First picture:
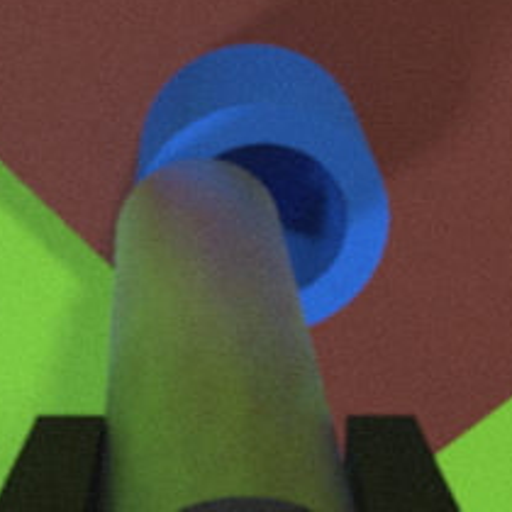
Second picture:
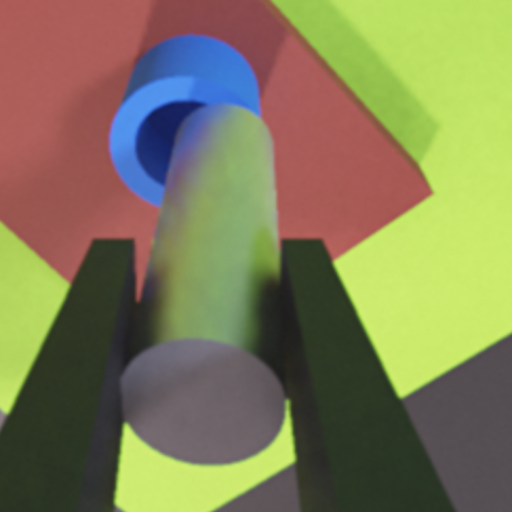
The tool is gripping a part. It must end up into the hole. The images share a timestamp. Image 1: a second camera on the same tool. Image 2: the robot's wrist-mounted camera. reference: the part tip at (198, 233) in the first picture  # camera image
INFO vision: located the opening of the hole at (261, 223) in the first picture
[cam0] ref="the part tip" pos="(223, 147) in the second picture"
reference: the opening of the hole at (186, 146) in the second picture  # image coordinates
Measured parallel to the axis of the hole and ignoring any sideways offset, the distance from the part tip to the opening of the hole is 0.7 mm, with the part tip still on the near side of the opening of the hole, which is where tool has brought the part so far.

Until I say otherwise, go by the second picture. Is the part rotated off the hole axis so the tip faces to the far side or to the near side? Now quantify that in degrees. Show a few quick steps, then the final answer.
Tip at (223, 147)
30 mm back along its center line: (208, 323)
If it were straight, that would be at (221, 321)
The difference has a component of 3.5 px to the far side
At about 8.1 px/mm, that's 3.5 / 8.1 = 0.4 mm
Its back end leans asin(0.4 / 30) = 1° that way, so its tip points to the near side
=> near side, 1°

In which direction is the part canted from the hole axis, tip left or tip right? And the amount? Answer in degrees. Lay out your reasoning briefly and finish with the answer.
Tip at (223, 147)
30 mm back along its center line: (208, 323)
If it were straight, that would be at (221, 321)
The difference has a component of 12.4 px left
At about 10.1 px/mm, that's 12.4 / 10.1 = 1.2 mm
Its back end leans asin(1.2 / 30) = 2° that way, so its tip points right
=> right, 2°

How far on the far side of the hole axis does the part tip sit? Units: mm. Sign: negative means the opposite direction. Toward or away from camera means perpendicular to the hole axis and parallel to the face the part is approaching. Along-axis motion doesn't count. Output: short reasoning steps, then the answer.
The second picture: tip at (223, 147), hole at (186, 146)
The first picture: tip at (198, 233), hole at (261, 223)
Let g be the gap along the axis, d the offset away from the second picture's camera, and s the offset to the right in the second picture
s ≈ 5.6 mm
In the second picture it looks -0.6 mm out along the axis: 0.55 g + 0.83 d - 0.05 s = -0.6
In the first picture it looks 0.1 mm out along the axis: 0.5 g - 0.85 d - 0.17 s = 0.1
Solving: g = 0.7 mm, d = -0.8 mm
=> -0.8

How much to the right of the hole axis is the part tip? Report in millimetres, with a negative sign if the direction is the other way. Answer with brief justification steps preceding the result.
Tip at (223, 147), hole at (186, 146)
Gap along the axis ≈ 0.7 mm
Pushed straight in, it lands at (224, 144)
Its miss has a component of 37.3 px right
Scale that way ≈ 6.64 px/mm
Offset = 37.3 / 6.64 = 5.6 mm
=> 5.6
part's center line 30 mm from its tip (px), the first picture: (223, 494)
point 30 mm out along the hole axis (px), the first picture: (297, 481)
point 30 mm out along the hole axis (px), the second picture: (165, 317)
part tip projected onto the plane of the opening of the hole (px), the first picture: (198, 229)
